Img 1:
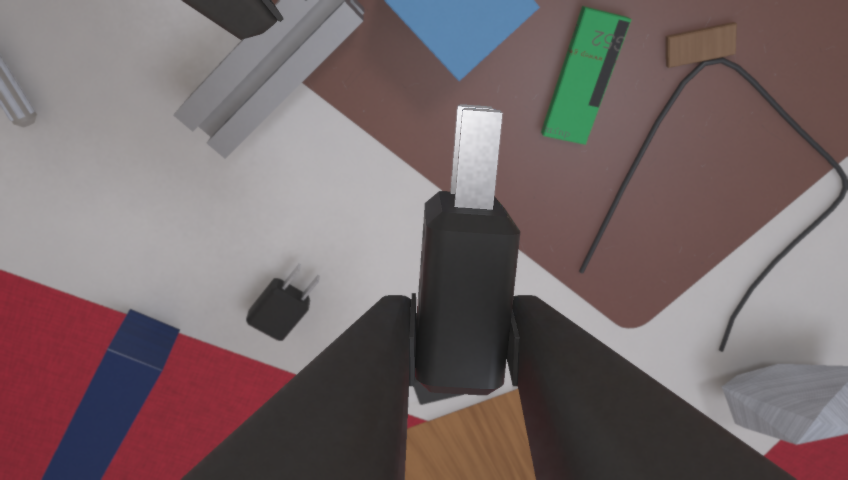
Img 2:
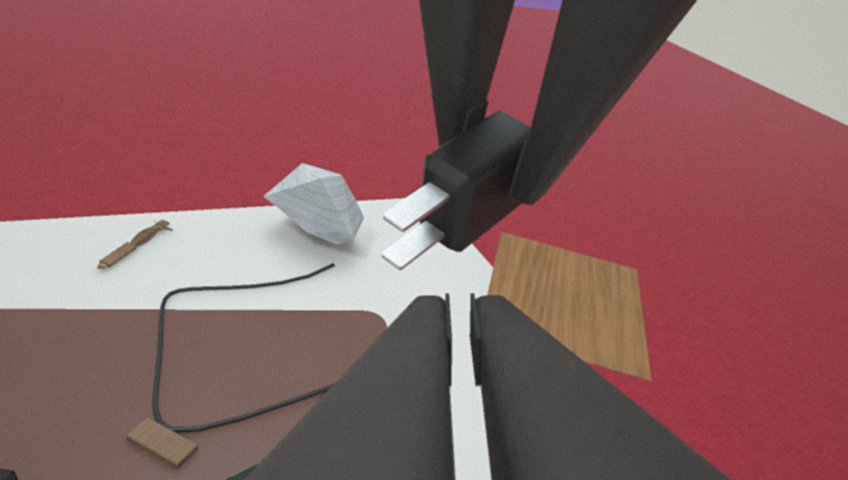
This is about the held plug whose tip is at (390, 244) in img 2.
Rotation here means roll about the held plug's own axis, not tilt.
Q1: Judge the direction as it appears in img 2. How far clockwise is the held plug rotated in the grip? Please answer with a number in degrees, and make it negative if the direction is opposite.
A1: -1
